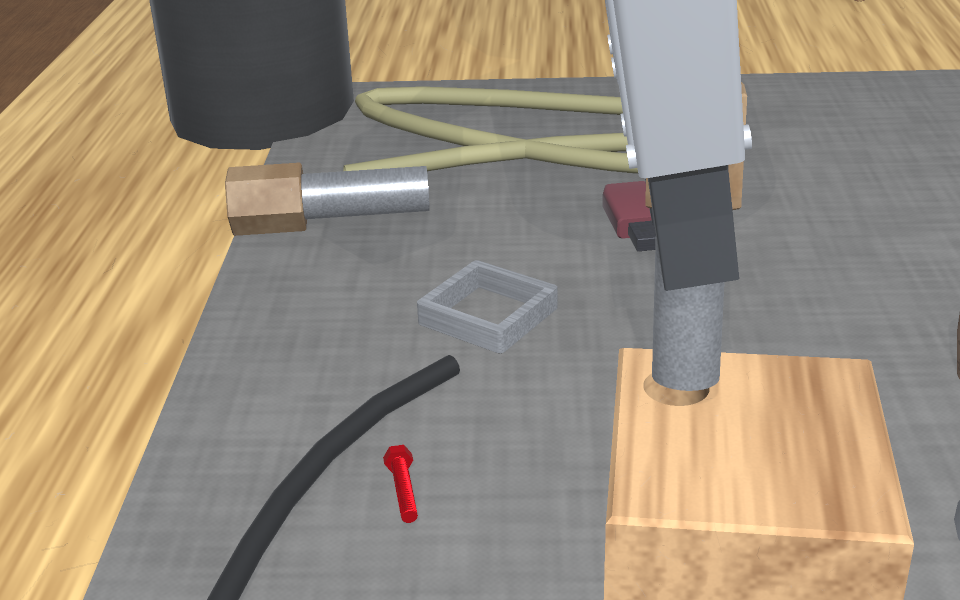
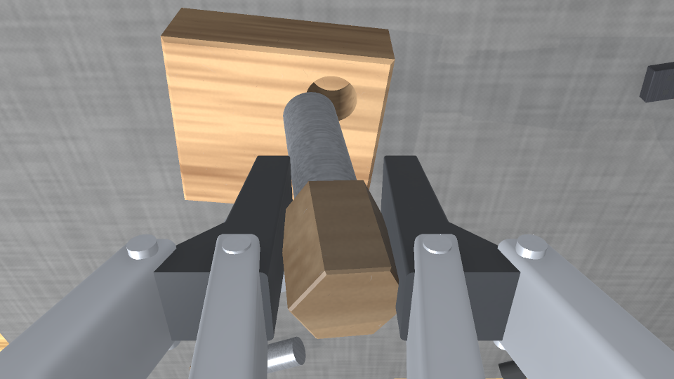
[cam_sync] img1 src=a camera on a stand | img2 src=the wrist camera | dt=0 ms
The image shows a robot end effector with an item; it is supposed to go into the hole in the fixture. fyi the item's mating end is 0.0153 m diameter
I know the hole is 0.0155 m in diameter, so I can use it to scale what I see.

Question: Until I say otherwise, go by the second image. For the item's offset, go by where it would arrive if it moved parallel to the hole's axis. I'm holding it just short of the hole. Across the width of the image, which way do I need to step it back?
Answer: To the right.
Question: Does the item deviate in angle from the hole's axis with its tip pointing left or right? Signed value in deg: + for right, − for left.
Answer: -9
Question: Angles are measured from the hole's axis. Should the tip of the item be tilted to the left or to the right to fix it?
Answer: The tip should be tilted to the right.
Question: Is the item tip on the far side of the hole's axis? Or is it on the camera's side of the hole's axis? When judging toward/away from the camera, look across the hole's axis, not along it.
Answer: Far side
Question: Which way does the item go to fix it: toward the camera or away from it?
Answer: Toward the camera, 2 mm.
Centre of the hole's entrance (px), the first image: (676, 386)
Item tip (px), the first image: (685, 376)
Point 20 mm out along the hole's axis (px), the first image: (680, 314)
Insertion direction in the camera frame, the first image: [0.03, 0.86, 0.51]
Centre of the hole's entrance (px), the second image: (331, 99)
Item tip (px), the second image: (309, 115)
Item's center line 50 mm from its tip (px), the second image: (337, 241)
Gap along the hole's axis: 0.007 m
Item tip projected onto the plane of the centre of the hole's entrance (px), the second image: (310, 102)
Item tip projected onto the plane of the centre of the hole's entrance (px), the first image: (683, 402)
